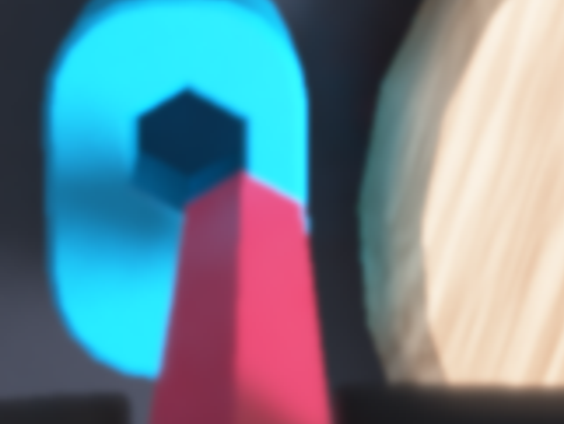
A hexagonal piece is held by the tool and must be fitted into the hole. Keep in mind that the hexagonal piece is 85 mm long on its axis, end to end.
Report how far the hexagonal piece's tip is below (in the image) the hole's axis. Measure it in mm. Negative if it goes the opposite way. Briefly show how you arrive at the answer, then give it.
Tip at [244, 237], hole at [186, 153]
Gap along the axis ≈ 8.7 mm
Pushed straight in, it lands at [243, 215]
Its miss has a component of 62.6 px down in the image
Scale that way ≈ 10.17 px/mm
Offset = 62.6 / 10.17 = 6.2 mm
Answer: 6.2

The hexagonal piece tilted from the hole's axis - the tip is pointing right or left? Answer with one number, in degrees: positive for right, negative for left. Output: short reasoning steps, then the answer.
Tip at [244, 237]
30 mm back along its center line: [242, 334]
If it were straight, that would be at [252, 335]
The difference has a component of 9.4 px left
At about 13.37 px/mm, that's 9.4 / 13.37 = 0.7 mm
Its rear end leans asin(0.7 / 30) = 1° that way, so its tip points right
Answer: 1

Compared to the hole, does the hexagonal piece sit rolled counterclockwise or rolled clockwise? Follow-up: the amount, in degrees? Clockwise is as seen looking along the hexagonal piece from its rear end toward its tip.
1° counterclockwise

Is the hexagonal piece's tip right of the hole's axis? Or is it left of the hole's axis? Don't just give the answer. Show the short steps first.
Tip at [244, 237], hole at [186, 153]
Gap along the axis ≈ 8.7 mm
Pushed straight in, it lands at [243, 215]
Its miss has a component of 57.2 px right
Scale that way ≈ 10.39 px/mm
Offset = 57.2 / 10.39 = 5.5 mm
Answer: Right

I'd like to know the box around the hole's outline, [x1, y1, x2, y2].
[127, 91, 243, 214]

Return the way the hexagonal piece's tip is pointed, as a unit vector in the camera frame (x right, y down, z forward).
[0.00, -0.14, 0.99]

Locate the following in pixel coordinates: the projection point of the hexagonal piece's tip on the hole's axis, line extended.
[184, 171]
